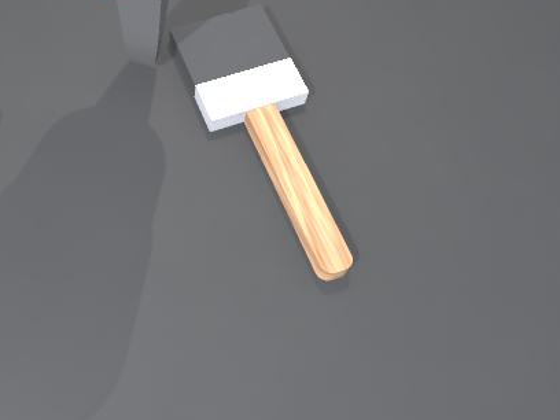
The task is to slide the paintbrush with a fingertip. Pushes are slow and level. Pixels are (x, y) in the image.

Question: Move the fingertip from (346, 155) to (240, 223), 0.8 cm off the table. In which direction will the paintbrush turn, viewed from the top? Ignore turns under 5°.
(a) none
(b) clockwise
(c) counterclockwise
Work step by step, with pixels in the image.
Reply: In the image, it goes mostly left.
The center of mass is at (255, 105).
The push's line passes below the center of mass.
Pushing left, below the center of mass, turns it clockwise.
Answer: b
